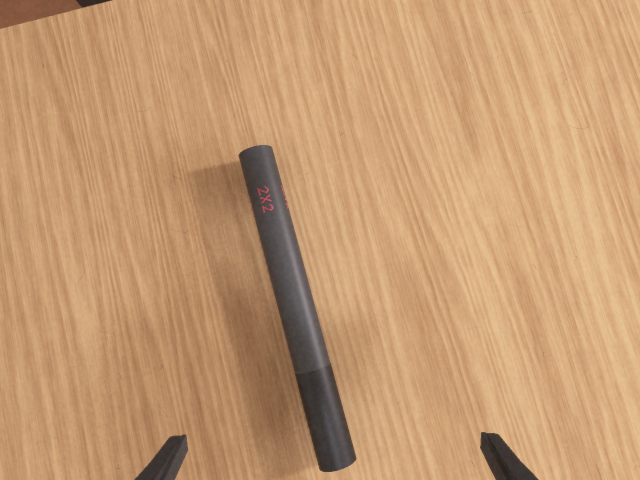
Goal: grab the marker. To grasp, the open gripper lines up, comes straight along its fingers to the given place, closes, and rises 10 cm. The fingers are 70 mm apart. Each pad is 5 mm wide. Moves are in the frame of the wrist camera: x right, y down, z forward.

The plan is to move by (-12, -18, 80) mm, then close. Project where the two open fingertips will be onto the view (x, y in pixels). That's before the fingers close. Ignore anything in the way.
(215, 311) and (381, 309)

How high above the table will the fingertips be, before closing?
15 mm

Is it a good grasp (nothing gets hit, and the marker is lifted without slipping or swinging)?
No.

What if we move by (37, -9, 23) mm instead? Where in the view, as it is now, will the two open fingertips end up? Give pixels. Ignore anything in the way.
(338, 374) and (579, 372)

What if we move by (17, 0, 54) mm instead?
(279, 373) and (472, 371)
